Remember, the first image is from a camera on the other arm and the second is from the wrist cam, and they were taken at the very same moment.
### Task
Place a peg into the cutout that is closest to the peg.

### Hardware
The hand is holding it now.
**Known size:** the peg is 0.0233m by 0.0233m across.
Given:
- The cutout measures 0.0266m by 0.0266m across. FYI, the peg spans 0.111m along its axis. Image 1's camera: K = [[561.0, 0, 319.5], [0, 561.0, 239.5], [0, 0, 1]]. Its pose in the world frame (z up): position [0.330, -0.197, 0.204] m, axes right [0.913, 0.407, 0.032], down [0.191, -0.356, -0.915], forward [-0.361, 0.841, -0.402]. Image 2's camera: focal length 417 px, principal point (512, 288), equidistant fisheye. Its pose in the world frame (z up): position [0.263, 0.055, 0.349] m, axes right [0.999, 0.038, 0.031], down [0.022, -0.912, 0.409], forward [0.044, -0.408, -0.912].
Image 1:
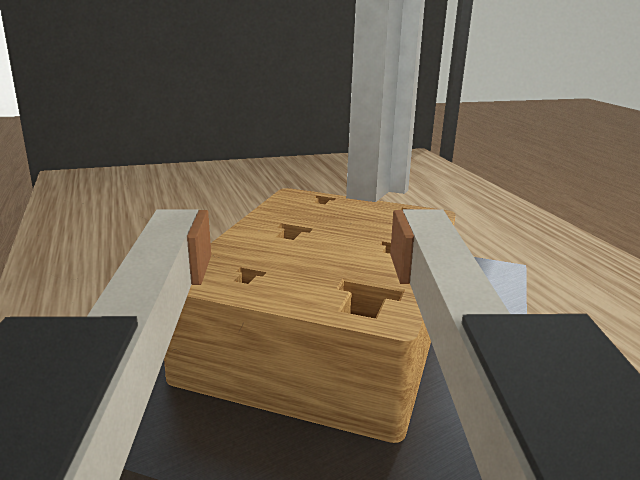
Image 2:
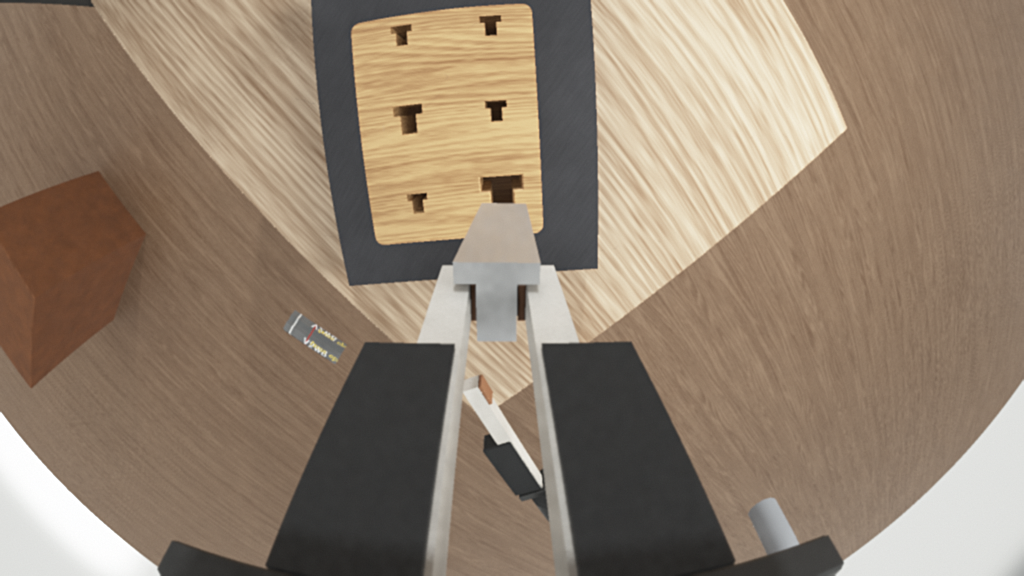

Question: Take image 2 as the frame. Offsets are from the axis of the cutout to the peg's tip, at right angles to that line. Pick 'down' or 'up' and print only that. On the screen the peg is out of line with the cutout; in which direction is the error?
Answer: down
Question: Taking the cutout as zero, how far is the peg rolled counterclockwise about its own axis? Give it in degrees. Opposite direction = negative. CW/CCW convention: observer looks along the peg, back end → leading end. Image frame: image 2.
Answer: -4.2
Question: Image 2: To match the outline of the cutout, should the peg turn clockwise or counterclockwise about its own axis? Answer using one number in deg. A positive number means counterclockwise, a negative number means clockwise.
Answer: 4.2
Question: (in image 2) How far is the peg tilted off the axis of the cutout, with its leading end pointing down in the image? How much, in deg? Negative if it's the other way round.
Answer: 4.5
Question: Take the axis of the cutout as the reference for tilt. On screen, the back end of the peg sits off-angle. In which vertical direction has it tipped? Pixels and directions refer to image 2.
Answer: Up
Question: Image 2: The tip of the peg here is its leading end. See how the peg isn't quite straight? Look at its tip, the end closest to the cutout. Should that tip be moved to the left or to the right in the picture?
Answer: Left
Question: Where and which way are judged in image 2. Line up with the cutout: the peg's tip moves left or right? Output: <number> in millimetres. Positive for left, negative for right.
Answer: 0.4
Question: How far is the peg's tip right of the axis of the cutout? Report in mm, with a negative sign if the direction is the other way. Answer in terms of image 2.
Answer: 0.4
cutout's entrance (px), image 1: (365, 298)
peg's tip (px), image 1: (370, 193)
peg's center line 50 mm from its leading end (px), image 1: (379, 53)
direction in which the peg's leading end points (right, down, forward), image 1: [-0.03, 0.95, 0.32]
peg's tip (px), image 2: (503, 225)
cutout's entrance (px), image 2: (502, 196)
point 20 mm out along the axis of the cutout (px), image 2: (502, 203)
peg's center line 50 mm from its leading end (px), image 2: (501, 248)
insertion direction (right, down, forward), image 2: [-0.03, -0.41, 0.91]
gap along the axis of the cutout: 48.5 mm
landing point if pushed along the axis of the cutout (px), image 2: (502, 204)
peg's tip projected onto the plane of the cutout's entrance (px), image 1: (362, 304)
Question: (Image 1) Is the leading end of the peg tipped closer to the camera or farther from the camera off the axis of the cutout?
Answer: closer
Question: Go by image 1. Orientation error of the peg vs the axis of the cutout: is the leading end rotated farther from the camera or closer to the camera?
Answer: closer
